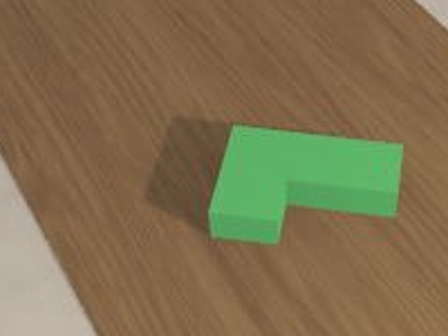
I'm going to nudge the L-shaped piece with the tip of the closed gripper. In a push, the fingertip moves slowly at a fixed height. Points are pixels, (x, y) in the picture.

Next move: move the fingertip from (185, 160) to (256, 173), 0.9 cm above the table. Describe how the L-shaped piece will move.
It slides along with almost no turn.
